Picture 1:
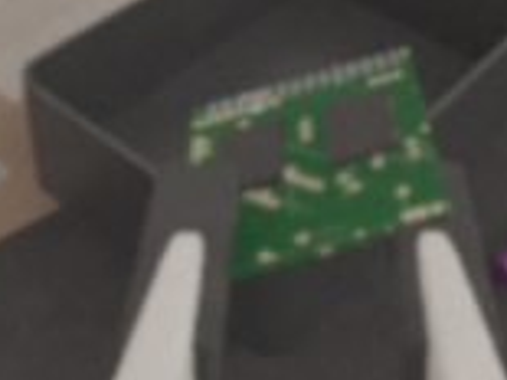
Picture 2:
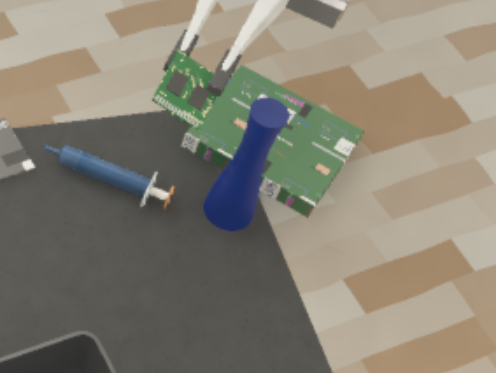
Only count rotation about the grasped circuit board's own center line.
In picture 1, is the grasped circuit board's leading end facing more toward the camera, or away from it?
away
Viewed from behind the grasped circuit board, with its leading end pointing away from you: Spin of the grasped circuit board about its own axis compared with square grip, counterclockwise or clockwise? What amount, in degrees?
counterclockwise, 17°
